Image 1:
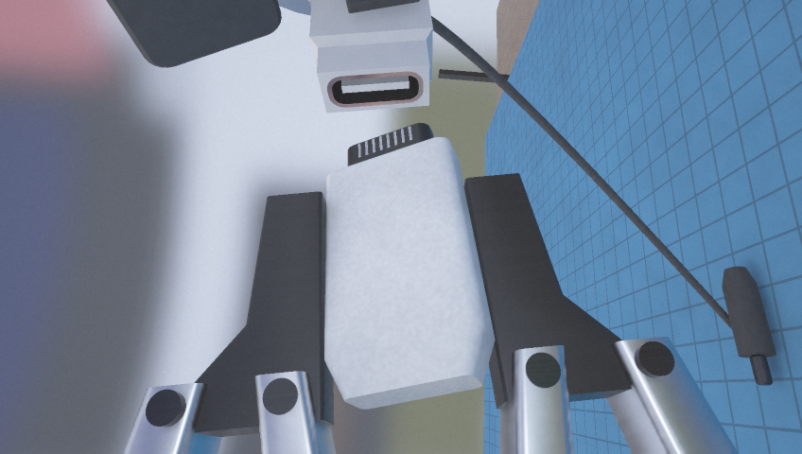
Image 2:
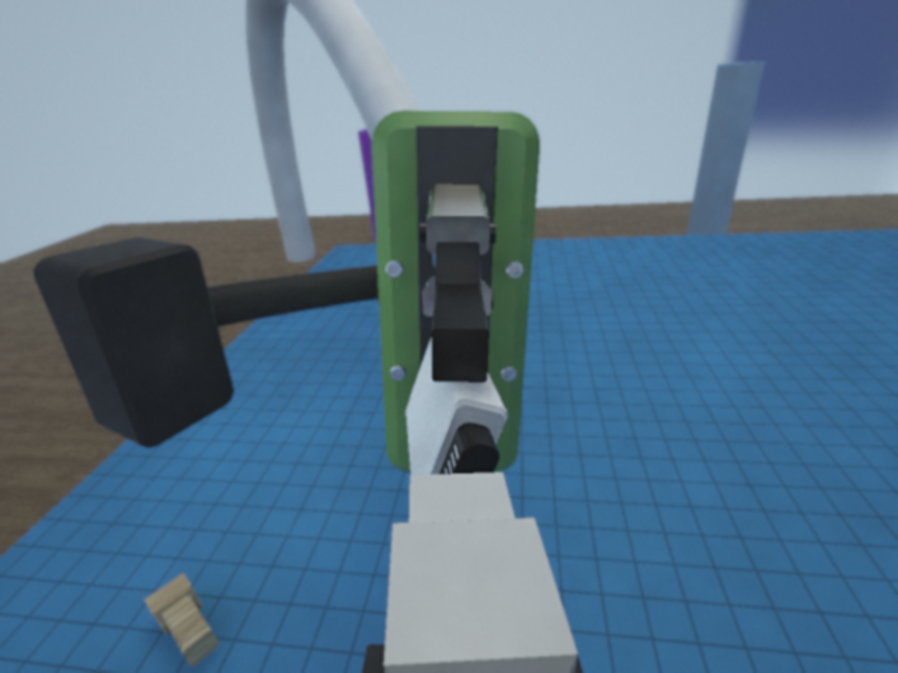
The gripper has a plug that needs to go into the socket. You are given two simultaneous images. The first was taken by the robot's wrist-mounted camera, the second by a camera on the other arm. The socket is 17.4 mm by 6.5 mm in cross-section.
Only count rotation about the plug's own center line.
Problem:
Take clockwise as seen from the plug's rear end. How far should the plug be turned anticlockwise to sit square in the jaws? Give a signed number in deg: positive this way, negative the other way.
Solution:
-18.8
